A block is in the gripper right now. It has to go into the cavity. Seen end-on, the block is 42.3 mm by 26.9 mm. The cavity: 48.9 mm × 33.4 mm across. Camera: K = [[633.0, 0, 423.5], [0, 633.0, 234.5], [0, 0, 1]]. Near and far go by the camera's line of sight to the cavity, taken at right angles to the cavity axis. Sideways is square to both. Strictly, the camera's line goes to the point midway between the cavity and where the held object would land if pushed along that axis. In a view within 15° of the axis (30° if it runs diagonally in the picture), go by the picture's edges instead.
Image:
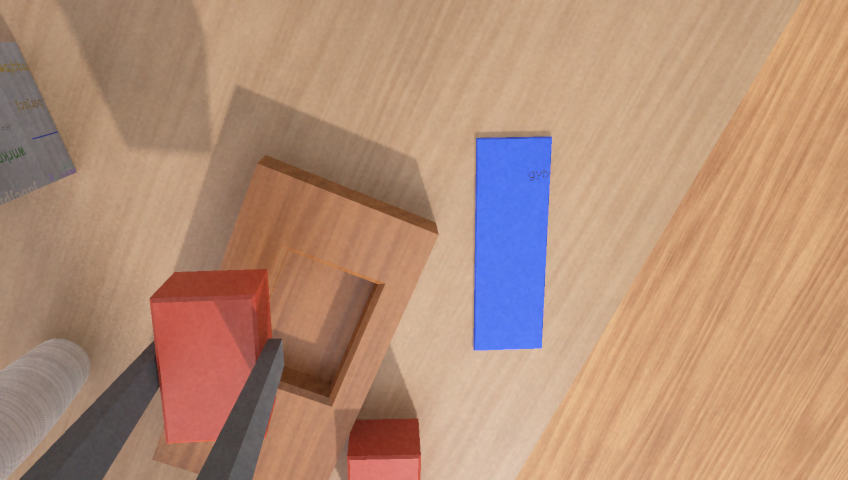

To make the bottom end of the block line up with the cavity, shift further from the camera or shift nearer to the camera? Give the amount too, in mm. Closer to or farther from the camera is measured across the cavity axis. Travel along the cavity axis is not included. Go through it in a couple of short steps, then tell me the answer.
Leading end at [227, 335], cavity at [308, 329]
Gap along the axis ≈ 27.6 mm
Pushed straight in, it lands at [247, 299]
Its miss has a component of 6.4 px nearer to the camera
Scale that way ≈ 2.6 px/mm
Offset = 6.4 / 2.6 = 2.5 mm
Answer: 2.5 mm further
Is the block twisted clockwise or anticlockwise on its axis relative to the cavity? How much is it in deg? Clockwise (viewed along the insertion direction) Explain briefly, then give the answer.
Across its leading end, its midline runs from [185, 337] to [269, 333]
Matched to the cavity, that would run from [187, 322] to [266, 348]
So it's rolled about 23° anticlockwise
Answer: 23° anticlockwise
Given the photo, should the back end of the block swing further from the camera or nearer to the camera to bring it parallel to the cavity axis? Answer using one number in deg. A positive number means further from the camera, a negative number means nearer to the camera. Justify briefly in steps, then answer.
Leading end at [227, 335]
20 mm back along its center line: [212, 364]
If it were straight, that would be at [209, 368]
The difference has a component of 4.7 px nearer to the camera
At about 3.21 px/mm, that's 4.7 / 3.21 = 1.5 mm
Its back end leans asin(1.5 / 20) = 4° that way, so its leading end points further from the camera
Answer: 4
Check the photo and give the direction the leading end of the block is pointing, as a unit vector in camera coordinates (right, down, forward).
[-0.10, -0.24, 0.97]
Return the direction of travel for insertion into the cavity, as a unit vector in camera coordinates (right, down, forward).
[-0.05, -0.30, 0.95]
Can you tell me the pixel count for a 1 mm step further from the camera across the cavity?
2.6
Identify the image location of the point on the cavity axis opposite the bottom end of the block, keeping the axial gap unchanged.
[297, 368]
